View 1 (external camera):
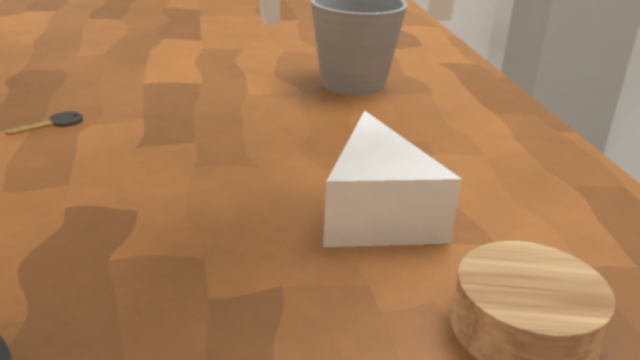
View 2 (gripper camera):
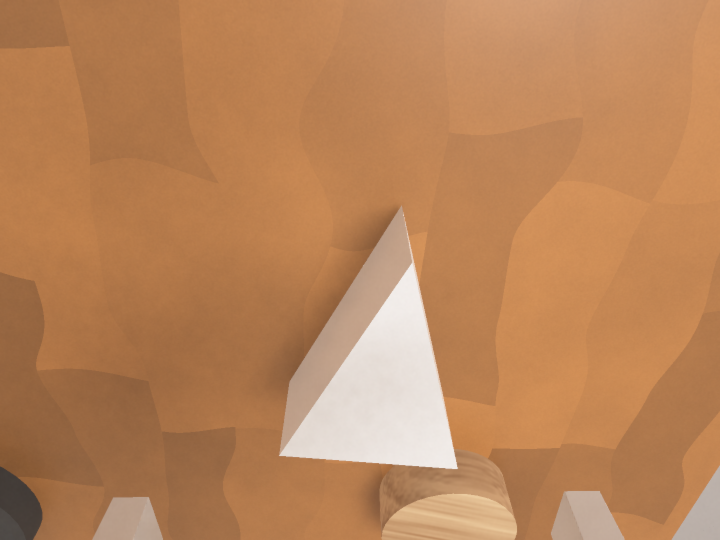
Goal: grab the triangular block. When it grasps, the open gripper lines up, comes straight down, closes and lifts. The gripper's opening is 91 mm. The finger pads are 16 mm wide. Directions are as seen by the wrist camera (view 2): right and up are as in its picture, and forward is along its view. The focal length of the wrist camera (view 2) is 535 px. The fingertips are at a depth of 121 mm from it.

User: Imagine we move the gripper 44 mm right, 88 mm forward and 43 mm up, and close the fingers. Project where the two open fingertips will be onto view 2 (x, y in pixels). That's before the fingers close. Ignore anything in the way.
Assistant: [354, 303] and [585, 300]

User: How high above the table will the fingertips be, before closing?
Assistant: 11 mm

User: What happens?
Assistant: A finger hits the triangular block on the way in.
